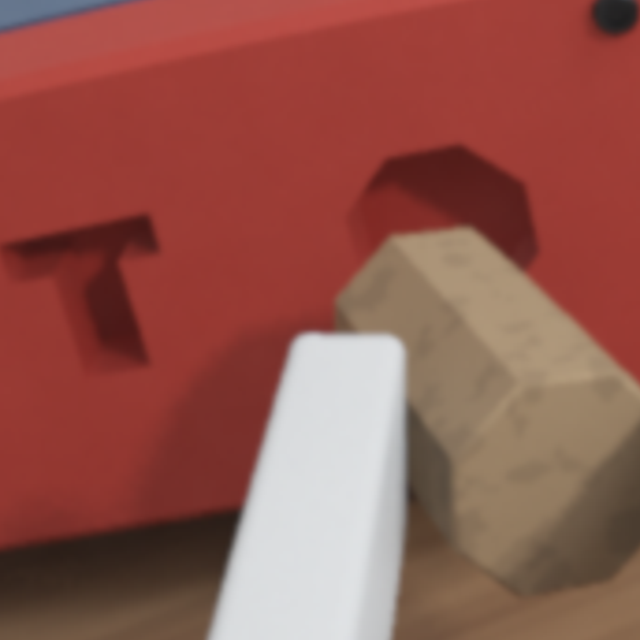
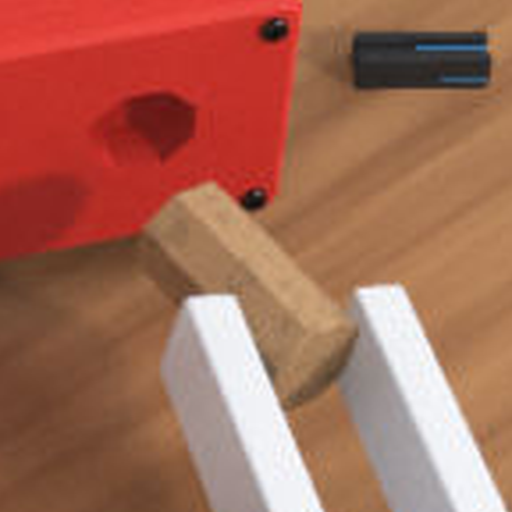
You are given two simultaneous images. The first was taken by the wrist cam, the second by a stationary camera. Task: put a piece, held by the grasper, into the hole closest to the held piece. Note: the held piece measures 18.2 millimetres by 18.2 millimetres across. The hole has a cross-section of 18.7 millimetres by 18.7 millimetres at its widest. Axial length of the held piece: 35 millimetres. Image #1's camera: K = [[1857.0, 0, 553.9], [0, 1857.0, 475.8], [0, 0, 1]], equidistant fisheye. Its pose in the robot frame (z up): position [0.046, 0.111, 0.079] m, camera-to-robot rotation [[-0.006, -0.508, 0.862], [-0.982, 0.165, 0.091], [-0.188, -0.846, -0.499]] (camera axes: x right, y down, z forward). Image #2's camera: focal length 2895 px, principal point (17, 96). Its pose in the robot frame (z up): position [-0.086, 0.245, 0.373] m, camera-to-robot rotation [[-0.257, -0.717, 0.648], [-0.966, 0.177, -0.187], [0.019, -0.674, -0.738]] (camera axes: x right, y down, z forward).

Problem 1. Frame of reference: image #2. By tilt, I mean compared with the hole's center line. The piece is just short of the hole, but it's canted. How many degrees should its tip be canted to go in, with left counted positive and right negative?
-20°
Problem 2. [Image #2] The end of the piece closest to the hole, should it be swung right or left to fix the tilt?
It should be swung right.
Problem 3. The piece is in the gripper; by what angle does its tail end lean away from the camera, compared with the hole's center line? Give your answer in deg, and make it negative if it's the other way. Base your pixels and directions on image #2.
6
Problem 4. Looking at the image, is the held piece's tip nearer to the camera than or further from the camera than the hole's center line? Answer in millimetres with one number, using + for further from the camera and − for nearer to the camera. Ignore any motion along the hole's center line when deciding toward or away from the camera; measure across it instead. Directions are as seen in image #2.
-0.2
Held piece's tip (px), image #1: (431, 325)
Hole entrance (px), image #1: (442, 234)
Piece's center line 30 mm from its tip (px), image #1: (545, 460)
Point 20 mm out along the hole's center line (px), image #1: (432, 319)
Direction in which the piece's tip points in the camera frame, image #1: [-0.35, -0.42, 0.84]
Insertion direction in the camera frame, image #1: [-0.01, -0.51, 0.86]
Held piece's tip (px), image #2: (179, 226)
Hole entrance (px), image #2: (142, 131)
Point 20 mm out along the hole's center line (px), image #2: (176, 220)
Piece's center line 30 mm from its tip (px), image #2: (295, 347)
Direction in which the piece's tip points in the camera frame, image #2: [-0.58, -0.61, 0.54]
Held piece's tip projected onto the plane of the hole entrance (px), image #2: (142, 131)
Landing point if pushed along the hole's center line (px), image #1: (442, 233)
